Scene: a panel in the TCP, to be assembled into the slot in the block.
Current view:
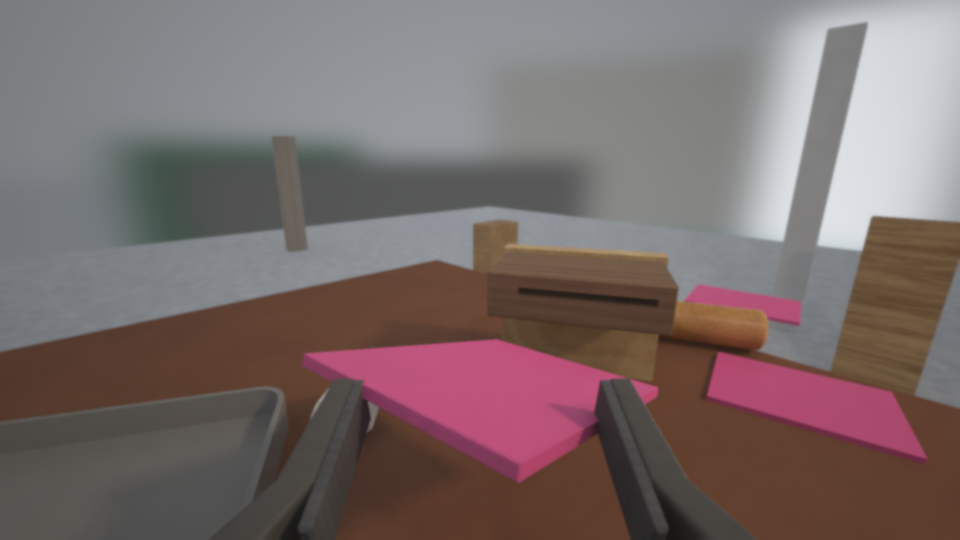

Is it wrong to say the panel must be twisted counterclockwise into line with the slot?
No

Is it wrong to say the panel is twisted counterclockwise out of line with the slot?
Yes

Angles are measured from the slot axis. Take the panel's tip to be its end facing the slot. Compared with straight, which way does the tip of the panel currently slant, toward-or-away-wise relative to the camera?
Away from the camera

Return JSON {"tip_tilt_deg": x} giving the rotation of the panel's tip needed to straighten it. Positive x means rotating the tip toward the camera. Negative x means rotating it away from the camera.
{"tip_tilt_deg": 18}

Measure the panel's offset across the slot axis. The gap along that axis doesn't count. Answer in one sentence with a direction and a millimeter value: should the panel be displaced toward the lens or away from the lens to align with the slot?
It should be displaced 9.5 mm toward the lens.

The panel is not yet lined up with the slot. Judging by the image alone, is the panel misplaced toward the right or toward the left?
Toward the left

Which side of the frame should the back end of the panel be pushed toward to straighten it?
Right

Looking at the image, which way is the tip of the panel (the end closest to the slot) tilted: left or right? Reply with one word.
right

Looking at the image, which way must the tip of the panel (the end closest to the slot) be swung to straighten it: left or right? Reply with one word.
left
